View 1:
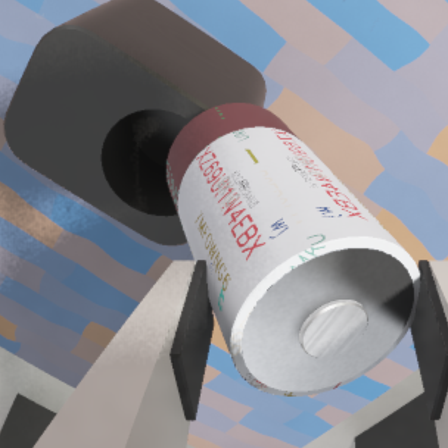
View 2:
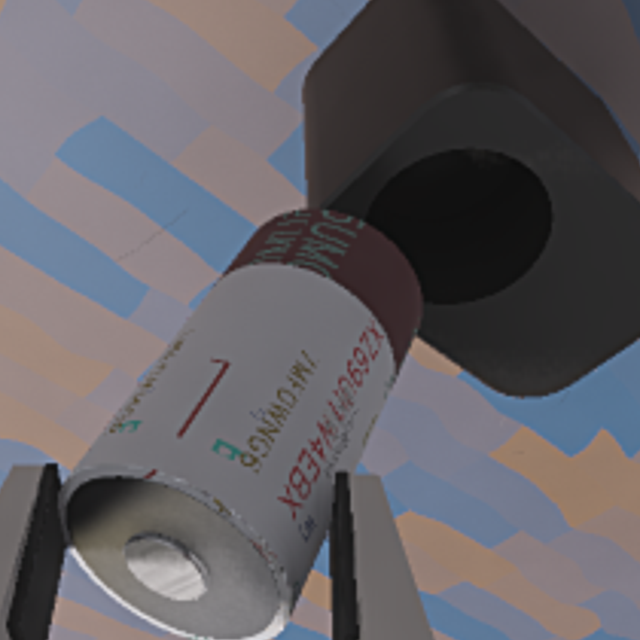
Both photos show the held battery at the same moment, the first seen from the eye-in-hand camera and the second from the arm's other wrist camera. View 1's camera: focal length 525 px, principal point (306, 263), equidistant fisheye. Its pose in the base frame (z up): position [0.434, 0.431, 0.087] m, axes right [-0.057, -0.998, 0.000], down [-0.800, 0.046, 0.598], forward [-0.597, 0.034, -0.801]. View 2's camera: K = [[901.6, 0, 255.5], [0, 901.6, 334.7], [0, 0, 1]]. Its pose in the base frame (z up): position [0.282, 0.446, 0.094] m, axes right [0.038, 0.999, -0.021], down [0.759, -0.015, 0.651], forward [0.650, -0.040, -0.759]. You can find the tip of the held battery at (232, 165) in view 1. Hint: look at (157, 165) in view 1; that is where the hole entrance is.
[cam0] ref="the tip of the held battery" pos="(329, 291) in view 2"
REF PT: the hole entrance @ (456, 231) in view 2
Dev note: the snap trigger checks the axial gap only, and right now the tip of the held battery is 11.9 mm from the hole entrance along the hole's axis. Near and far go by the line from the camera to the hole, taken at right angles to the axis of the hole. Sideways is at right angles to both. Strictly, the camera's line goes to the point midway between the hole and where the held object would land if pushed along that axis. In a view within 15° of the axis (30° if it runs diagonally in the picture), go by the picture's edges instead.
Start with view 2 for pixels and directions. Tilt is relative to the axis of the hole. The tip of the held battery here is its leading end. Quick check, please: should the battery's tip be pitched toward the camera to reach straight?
Yes

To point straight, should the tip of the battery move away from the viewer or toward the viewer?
toward

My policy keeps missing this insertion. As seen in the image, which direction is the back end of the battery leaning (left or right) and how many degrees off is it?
Left, 21 degrees

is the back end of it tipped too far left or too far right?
left

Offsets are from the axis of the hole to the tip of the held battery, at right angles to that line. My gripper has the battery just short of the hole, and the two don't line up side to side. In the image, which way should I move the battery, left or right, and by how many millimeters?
Right, 23.5 mm

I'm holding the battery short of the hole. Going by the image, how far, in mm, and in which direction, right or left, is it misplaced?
23.5 mm, left
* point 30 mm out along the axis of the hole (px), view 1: (126, 223)
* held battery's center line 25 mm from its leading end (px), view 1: (262, 214)
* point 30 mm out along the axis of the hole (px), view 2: (485, 341)
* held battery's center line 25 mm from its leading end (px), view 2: (275, 382)
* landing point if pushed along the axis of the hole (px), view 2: (326, 251)
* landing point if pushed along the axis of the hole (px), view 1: (237, 145)

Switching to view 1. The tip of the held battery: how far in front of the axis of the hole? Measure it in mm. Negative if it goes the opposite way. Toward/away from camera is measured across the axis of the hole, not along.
14.9

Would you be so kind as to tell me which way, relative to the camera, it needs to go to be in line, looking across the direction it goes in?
Away from the camera

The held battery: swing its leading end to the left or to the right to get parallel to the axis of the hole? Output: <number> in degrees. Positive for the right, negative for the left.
19

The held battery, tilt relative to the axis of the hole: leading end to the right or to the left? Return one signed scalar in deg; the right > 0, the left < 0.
-19

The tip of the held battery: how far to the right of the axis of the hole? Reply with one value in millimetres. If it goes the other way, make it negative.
18.2

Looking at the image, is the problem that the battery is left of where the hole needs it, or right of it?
It's right of it.
